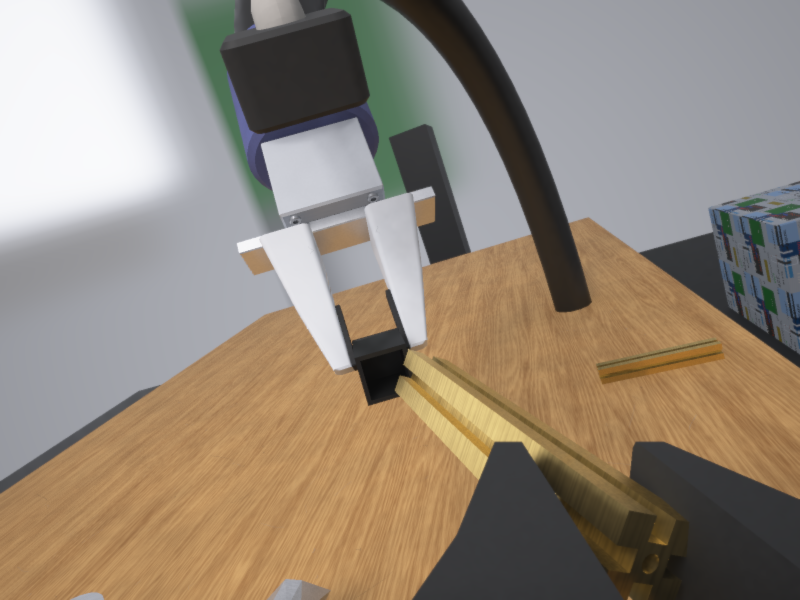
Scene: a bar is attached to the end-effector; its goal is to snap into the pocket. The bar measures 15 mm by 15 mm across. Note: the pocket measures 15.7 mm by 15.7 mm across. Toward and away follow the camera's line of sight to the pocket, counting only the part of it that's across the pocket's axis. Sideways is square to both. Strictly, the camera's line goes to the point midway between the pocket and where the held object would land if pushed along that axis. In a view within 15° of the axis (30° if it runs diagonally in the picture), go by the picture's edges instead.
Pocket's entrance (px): (386, 375)
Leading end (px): (421, 375)
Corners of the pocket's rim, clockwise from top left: (360, 361), (402, 348), (412, 388), (371, 400)
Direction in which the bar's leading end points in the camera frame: [-0.30, -0.14, 0.95]
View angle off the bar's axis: 25°
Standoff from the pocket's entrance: 10 mm
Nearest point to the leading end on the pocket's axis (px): (389, 384)
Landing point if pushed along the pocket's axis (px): (416, 366)
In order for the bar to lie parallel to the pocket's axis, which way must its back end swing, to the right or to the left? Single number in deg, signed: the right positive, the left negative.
-10
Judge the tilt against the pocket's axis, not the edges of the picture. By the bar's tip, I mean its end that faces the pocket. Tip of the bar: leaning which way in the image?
Left
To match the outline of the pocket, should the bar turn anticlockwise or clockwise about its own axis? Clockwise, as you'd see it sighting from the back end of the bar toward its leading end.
Anticlockwise
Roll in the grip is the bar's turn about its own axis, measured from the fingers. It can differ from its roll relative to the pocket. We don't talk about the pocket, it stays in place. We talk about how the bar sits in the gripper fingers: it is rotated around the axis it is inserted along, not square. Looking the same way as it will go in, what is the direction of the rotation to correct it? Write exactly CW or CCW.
CCW
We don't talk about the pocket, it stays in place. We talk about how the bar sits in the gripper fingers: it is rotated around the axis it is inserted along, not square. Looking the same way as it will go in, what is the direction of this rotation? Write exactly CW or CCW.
CW
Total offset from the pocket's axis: 11 mm
